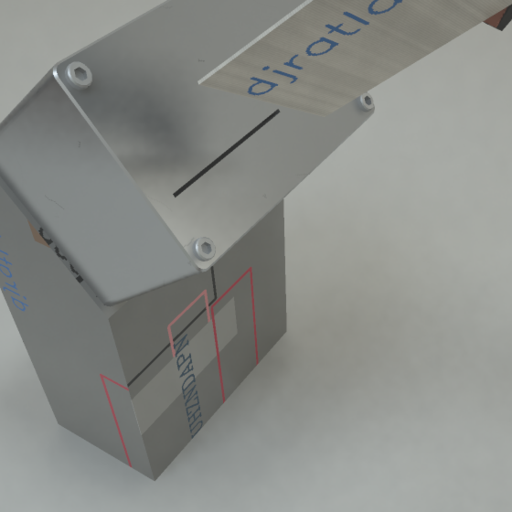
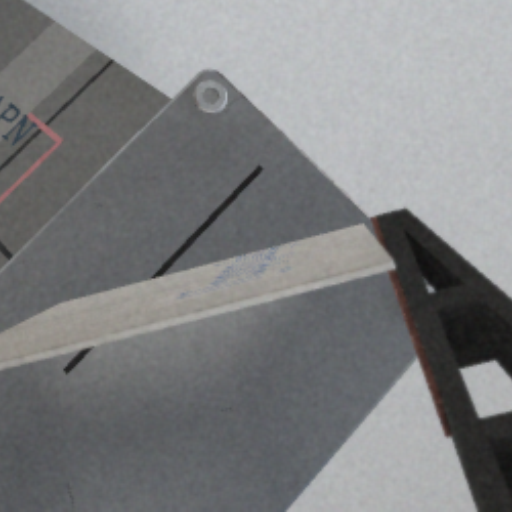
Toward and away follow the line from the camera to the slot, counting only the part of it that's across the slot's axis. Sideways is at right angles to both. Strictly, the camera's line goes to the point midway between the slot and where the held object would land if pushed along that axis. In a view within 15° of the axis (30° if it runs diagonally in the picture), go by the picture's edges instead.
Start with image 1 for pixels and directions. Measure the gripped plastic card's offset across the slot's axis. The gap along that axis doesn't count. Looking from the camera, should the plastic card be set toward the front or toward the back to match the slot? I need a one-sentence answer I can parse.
It should be set toward the back.
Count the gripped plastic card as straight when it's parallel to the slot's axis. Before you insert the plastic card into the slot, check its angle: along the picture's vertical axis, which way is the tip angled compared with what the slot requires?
Down
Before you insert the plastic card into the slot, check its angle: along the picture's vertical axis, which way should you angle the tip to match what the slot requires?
Up
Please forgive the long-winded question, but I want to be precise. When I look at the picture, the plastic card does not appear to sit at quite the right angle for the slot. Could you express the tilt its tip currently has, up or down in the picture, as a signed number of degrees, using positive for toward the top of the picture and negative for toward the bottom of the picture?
-1.6°
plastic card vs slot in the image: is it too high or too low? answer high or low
high
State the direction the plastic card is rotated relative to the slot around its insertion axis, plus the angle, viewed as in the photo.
clockwise, 30.5°
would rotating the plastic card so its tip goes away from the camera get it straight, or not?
yes
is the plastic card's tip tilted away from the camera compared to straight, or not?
no
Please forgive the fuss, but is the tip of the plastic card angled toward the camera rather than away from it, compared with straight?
Yes
